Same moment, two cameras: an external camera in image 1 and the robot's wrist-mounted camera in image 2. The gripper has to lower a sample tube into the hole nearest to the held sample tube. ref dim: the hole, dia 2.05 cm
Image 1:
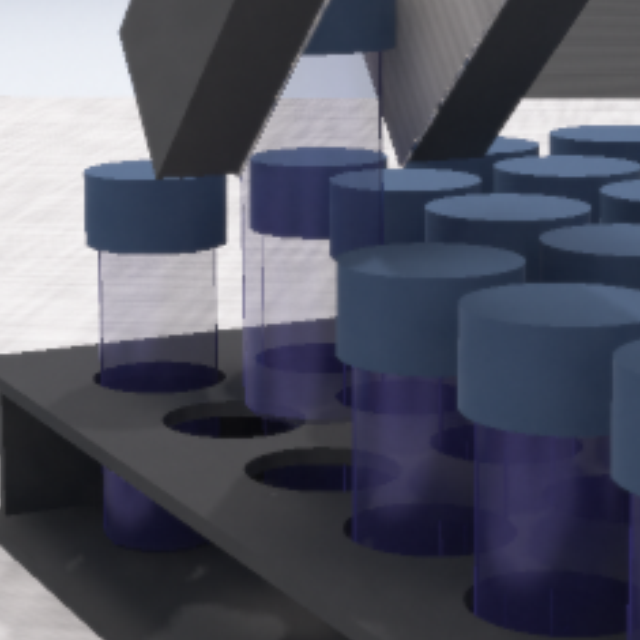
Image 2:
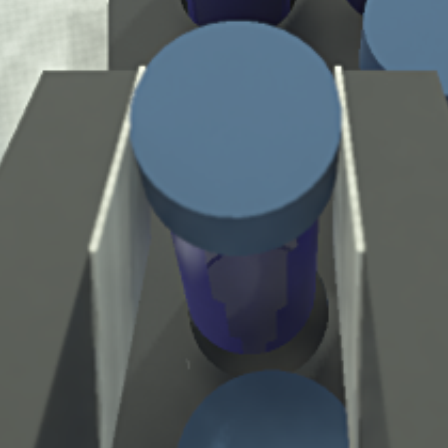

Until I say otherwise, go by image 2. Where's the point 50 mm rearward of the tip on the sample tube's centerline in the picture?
(238, 145)
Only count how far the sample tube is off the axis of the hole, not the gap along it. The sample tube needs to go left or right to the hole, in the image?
Right
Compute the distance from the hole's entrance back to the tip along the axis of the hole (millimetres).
8.2 mm
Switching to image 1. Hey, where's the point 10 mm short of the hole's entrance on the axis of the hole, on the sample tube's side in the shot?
(322, 394)
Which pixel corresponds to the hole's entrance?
(322, 468)
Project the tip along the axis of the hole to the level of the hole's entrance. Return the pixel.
(315, 469)
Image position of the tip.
(314, 407)
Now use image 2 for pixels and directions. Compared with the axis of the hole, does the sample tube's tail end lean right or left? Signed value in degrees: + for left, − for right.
0
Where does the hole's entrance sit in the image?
(259, 308)
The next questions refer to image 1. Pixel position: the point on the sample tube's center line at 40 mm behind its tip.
(310, 100)
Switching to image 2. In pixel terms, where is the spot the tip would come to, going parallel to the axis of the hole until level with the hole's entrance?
(252, 307)
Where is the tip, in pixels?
(250, 290)
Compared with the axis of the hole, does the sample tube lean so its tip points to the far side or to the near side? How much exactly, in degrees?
0°
